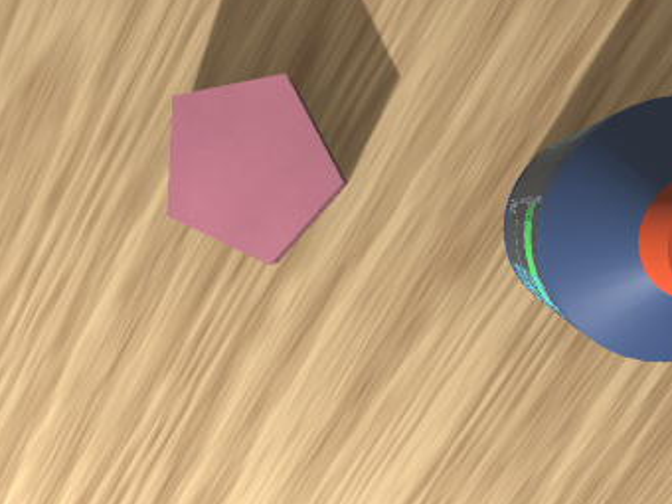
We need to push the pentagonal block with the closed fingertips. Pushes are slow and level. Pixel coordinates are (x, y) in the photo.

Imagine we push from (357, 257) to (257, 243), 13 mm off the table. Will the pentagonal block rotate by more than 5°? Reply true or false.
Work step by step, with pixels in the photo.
In the photo, it goes mostly left.
The center of mass is at (253, 169).
The push's line passes below the center of mass.
Pushing left, below the center of mass, turns it clockwise.
Answer: true
